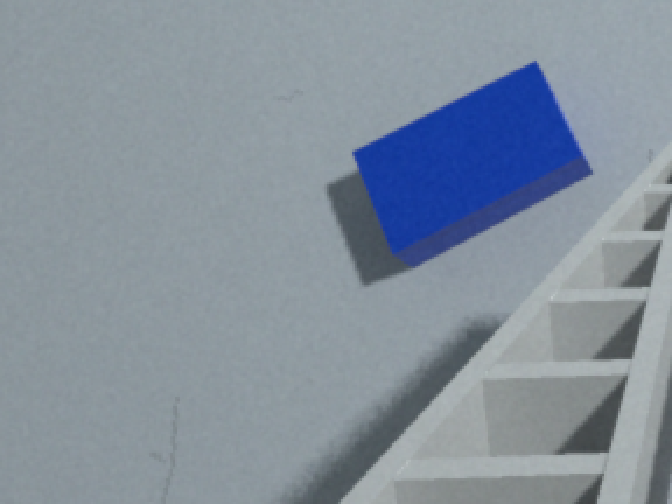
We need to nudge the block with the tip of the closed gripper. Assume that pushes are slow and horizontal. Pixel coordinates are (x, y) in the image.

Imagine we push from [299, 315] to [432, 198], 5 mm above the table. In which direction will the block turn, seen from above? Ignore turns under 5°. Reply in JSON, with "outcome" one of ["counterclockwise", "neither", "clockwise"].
{"outcome": "neither"}
